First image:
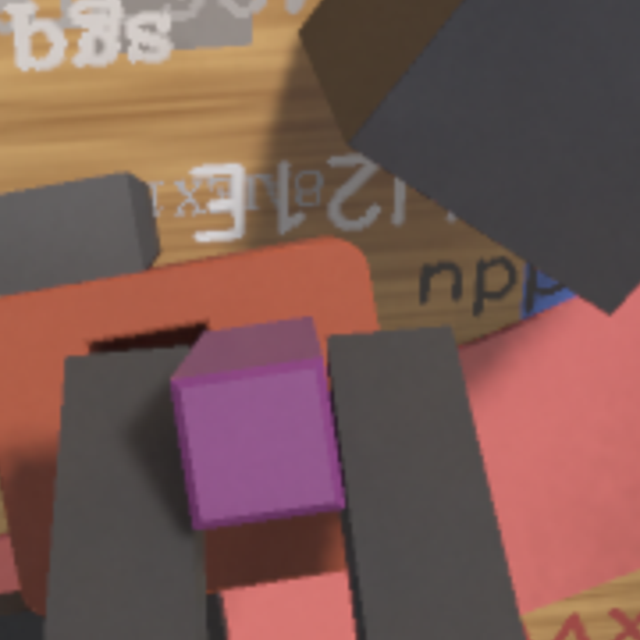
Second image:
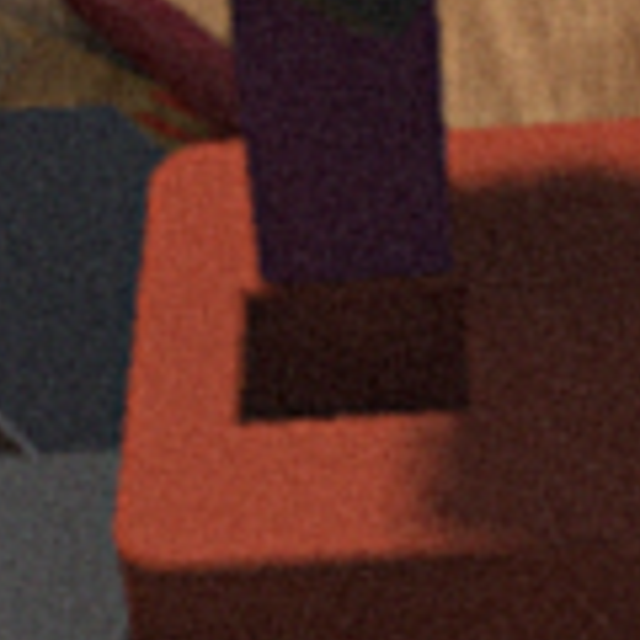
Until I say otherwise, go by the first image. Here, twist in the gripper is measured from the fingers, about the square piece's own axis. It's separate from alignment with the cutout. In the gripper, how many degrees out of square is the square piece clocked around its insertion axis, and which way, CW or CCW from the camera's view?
4° CCW
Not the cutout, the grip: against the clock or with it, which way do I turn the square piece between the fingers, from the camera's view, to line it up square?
with
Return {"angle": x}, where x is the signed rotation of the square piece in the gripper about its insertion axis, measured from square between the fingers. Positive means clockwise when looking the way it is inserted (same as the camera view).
{"angle": -4}
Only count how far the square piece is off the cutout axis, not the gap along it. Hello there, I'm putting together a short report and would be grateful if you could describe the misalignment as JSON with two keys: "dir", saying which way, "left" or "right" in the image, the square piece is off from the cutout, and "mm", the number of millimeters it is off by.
{"dir": "right", "mm": 12.7}
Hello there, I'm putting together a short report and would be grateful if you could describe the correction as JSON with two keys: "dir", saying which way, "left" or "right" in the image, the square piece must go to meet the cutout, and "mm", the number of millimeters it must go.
{"dir": "left", "mm": 12.7}
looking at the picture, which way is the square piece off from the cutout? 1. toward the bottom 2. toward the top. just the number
2
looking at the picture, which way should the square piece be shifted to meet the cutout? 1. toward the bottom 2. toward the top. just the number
1
